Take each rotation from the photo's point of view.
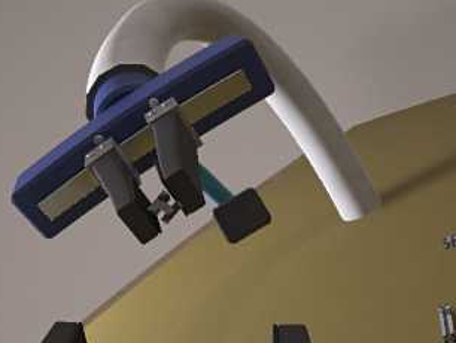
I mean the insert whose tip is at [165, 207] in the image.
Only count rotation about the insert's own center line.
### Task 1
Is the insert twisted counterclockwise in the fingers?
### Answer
yes
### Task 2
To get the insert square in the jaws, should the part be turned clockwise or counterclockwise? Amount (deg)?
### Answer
18° clockwise
